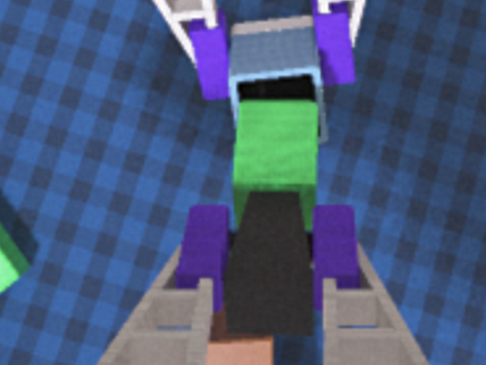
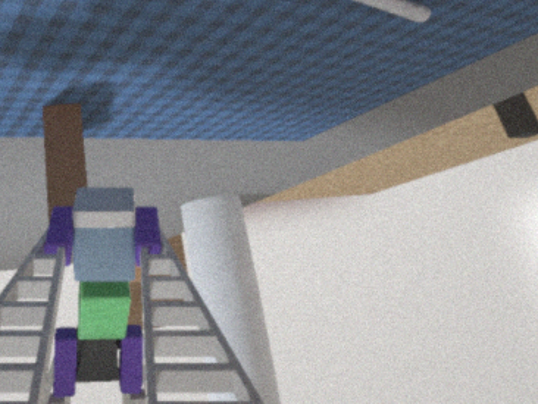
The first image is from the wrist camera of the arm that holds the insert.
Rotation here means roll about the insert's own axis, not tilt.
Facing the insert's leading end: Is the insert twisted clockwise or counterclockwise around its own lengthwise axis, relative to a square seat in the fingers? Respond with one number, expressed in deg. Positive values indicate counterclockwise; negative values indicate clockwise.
0
